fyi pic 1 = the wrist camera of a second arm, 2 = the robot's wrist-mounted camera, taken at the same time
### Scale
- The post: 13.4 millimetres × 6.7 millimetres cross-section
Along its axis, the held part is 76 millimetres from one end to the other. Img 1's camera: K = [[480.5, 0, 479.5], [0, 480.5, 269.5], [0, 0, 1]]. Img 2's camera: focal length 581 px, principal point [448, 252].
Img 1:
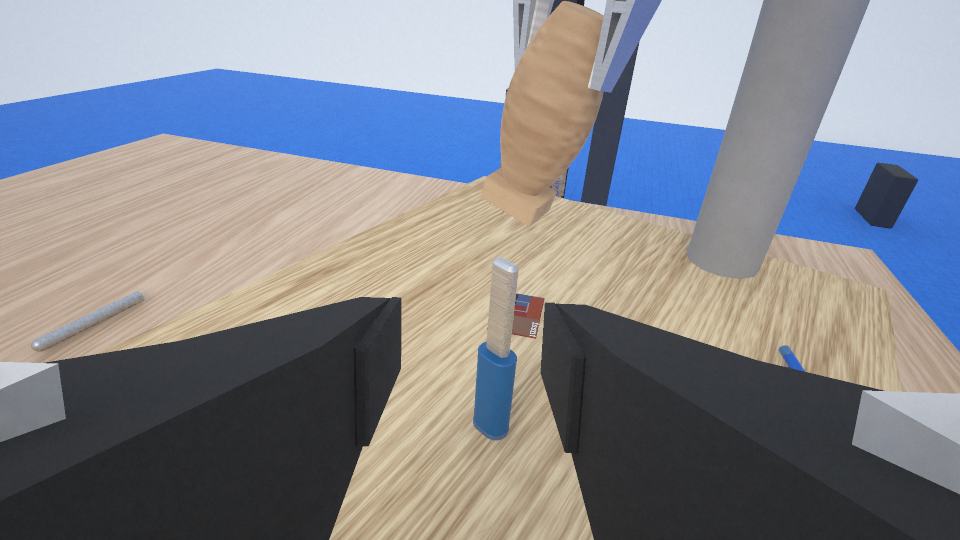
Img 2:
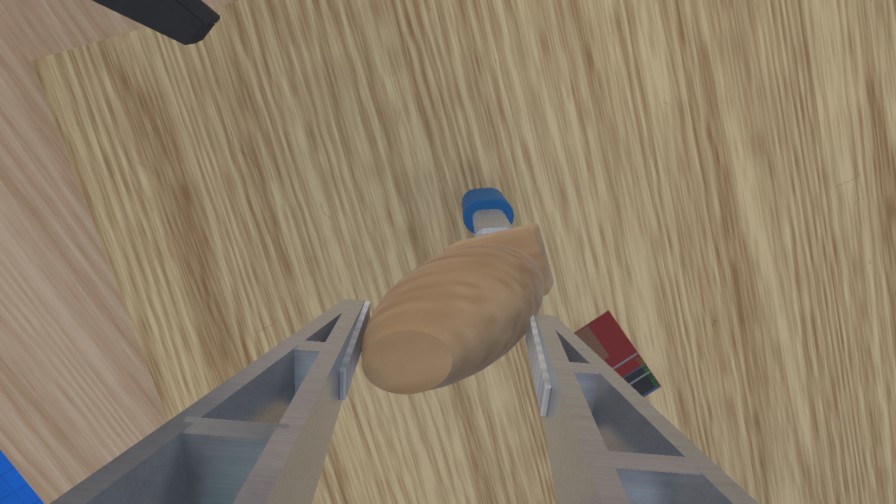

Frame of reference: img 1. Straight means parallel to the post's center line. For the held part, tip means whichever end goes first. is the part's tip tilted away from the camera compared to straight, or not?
yes
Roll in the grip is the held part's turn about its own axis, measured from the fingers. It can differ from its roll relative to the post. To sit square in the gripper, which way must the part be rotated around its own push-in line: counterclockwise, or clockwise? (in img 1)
It must be rotated clockwise, by 21 degrees.
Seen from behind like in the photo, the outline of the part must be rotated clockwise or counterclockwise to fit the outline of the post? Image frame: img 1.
clockwise
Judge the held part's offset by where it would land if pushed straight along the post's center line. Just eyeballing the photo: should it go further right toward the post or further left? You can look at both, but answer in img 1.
It should go further left.
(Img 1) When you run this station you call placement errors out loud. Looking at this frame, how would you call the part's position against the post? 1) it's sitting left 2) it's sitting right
2
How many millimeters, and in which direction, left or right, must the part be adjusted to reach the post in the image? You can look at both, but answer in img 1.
1.6 mm, left
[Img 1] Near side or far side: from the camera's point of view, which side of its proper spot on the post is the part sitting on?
Far side
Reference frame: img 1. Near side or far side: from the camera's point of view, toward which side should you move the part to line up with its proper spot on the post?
Near side
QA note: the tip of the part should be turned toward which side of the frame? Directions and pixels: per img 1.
Right
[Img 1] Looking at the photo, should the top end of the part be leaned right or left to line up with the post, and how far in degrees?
Left, 12°
